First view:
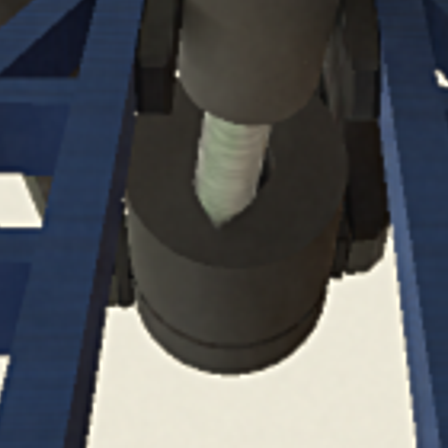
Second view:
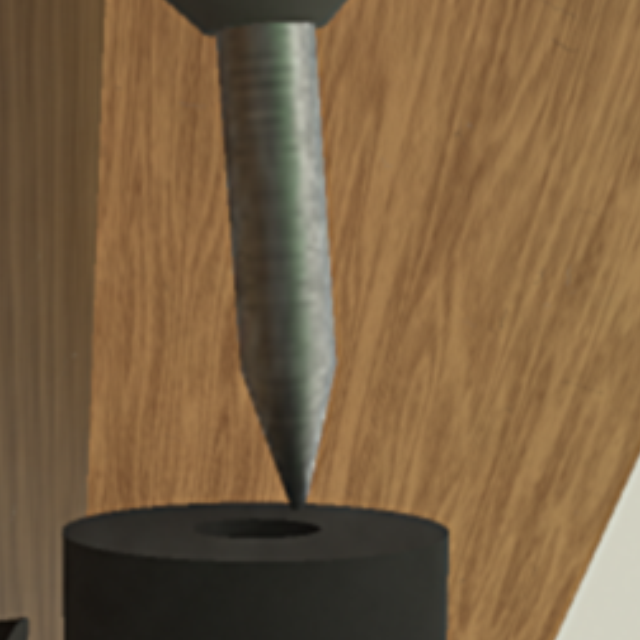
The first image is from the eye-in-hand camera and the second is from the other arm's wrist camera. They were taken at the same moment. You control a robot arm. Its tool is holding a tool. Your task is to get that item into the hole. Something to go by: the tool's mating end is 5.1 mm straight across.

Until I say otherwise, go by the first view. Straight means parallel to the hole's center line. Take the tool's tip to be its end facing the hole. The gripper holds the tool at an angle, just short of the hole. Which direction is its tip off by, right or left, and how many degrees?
Left, 4 degrees
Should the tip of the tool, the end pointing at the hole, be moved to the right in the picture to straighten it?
Yes
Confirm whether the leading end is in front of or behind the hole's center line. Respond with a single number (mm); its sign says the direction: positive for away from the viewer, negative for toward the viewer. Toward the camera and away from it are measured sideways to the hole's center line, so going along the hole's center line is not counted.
-6.0
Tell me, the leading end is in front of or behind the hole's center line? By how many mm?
6.0 mm in front
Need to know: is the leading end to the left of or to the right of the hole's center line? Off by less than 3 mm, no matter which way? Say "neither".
neither
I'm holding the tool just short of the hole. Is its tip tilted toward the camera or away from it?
Toward the camera.
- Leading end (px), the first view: (218, 224)
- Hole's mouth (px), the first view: (235, 162)
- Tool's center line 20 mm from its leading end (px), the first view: (239, 109)
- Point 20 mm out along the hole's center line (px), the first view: (239, 49)
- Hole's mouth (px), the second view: (255, 528)
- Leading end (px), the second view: (298, 509)
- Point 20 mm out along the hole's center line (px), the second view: (257, 125)
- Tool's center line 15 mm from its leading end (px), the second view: (278, 228)
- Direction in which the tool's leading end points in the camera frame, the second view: [0.07, 0.98, 0.19]
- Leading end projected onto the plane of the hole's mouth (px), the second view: (298, 512)
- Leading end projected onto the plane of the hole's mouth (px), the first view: (218, 225)
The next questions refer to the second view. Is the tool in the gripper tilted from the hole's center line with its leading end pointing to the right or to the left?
Right
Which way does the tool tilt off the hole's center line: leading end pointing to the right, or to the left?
Right
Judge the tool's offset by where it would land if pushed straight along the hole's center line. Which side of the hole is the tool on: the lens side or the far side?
the far side
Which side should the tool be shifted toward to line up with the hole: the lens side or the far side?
the lens side
